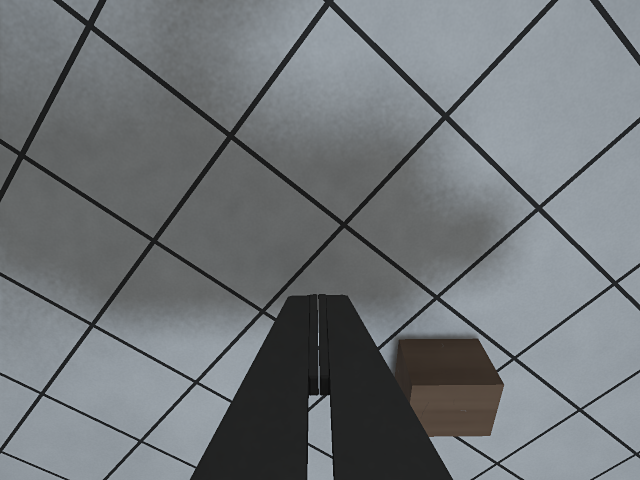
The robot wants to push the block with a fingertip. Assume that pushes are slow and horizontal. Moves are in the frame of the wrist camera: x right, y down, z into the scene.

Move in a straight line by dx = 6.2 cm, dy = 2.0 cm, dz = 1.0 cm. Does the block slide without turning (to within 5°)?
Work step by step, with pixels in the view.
The push goes from [317, 301] to [504, 356].
In the view, it goes mostly right.
The center of mass is at [443, 386]. Projected to the push's height, it's at [440, 379].
The push's line passes above the center of mass.
Pushing right, above the center of mass, turns it clockwise.
Answer: No.
